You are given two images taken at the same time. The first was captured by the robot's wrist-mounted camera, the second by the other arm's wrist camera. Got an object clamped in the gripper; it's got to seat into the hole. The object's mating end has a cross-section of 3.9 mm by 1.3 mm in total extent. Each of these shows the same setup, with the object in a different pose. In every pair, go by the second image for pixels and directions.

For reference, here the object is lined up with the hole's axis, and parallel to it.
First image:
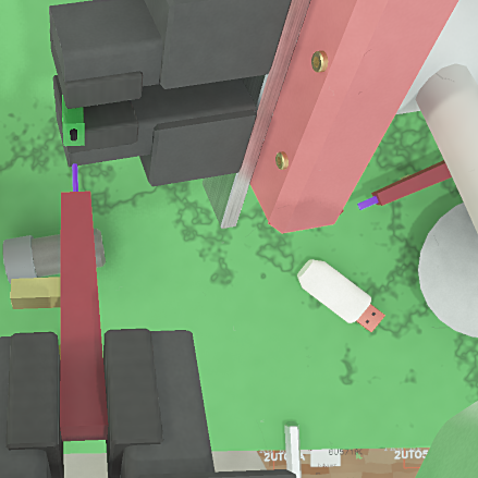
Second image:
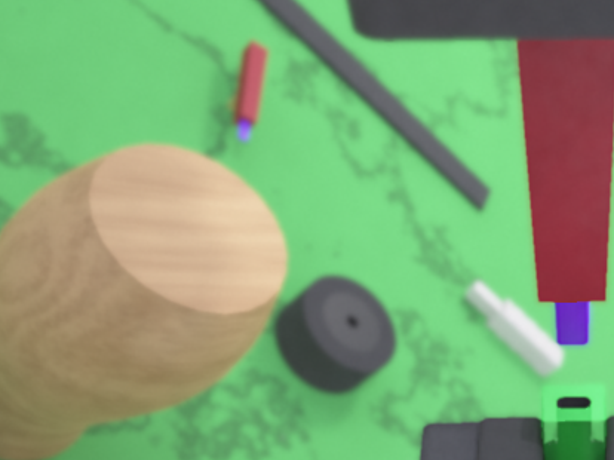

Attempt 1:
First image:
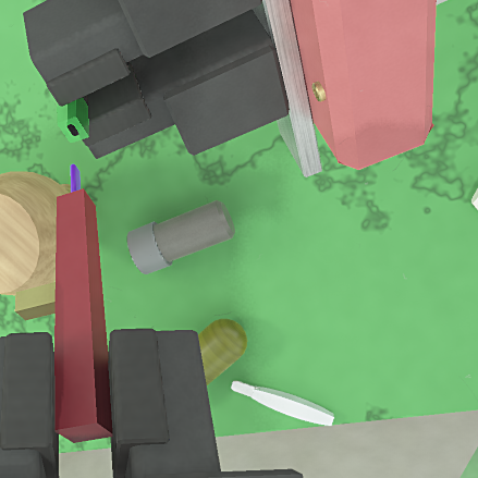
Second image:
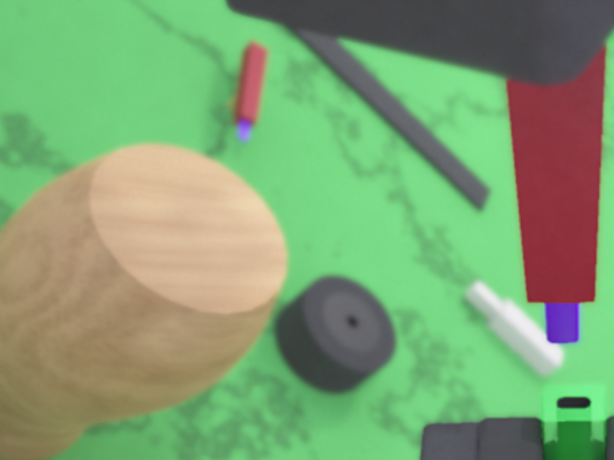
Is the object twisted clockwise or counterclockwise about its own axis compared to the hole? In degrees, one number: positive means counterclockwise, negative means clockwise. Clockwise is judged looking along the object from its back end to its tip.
-1
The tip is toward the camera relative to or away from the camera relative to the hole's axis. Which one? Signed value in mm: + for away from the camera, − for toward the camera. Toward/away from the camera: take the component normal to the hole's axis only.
-0.1
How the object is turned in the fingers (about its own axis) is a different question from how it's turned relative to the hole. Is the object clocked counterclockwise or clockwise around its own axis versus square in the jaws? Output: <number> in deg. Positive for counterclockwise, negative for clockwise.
23
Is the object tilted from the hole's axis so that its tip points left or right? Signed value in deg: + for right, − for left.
0
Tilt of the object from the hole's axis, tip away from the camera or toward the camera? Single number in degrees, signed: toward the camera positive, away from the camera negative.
-2
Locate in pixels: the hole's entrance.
(573, 402)

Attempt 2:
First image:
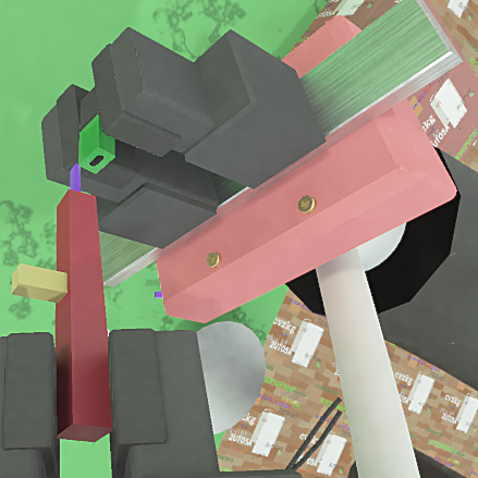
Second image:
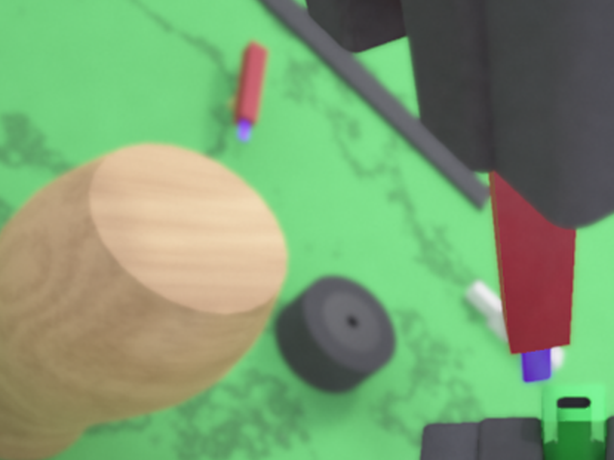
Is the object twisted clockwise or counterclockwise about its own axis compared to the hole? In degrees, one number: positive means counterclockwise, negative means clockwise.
11
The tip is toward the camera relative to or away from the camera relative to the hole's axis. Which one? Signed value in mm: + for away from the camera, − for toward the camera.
3.3
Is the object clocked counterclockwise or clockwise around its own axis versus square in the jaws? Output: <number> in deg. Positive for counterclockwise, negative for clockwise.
-26
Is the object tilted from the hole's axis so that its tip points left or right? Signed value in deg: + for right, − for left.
-1
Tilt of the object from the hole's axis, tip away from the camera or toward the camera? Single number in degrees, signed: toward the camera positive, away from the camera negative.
-3
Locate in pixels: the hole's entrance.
(573, 402)

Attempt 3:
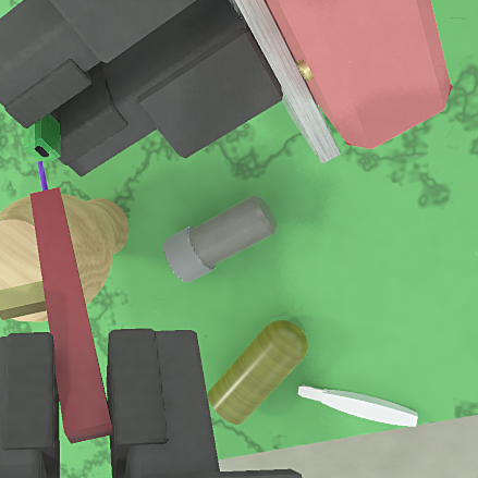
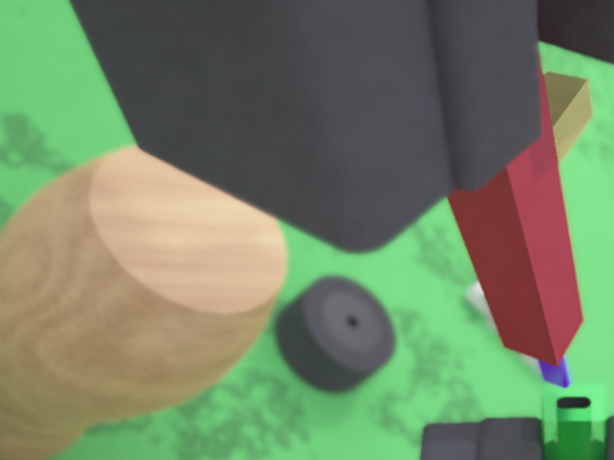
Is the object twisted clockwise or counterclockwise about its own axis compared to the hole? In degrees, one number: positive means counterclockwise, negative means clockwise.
-28
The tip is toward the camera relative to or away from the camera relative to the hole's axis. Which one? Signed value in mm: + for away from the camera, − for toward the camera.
1.9
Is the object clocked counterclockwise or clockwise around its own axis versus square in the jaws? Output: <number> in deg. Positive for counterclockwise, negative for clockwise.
6
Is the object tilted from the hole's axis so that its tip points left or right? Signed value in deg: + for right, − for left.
7
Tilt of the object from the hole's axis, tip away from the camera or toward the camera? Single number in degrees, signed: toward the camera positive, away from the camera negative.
-5
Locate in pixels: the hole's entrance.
(573, 402)

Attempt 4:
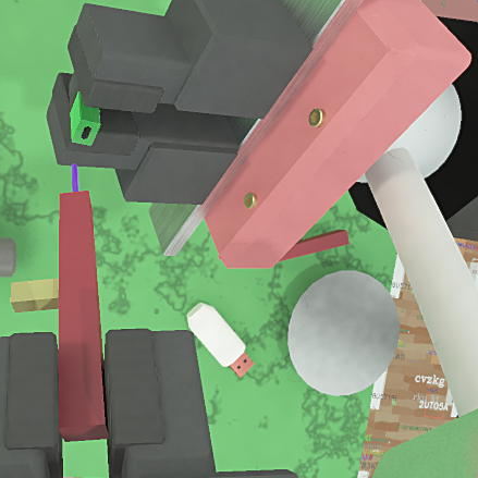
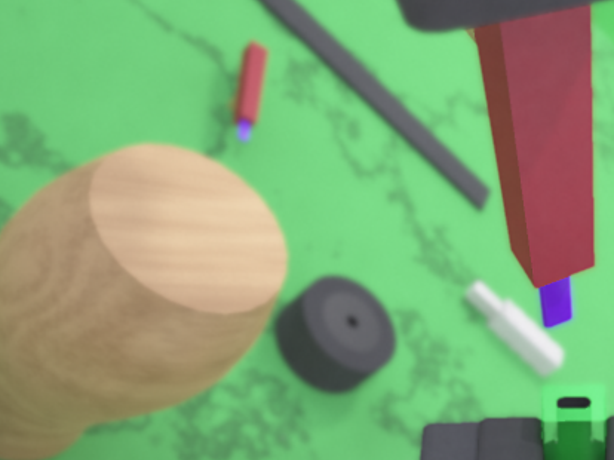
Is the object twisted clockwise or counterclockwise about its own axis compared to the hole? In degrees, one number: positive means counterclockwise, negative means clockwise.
25
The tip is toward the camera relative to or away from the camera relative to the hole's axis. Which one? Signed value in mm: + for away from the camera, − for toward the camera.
2.9
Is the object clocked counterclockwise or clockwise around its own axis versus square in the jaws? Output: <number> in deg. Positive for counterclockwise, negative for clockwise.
6
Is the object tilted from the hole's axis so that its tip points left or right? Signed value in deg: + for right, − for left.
2
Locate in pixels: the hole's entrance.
(573, 402)
